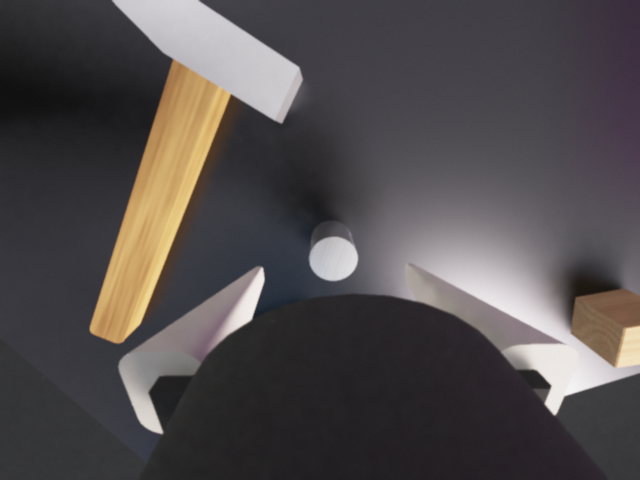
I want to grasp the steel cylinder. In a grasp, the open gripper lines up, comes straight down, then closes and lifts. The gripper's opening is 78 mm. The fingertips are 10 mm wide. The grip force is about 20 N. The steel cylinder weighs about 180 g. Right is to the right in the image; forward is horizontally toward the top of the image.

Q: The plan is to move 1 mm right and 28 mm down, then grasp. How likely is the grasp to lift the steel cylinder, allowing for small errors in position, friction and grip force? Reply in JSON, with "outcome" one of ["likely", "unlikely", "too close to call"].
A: {"outcome": "likely"}

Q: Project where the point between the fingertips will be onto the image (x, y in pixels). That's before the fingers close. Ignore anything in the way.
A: (333, 252)

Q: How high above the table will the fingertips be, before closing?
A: 23 mm
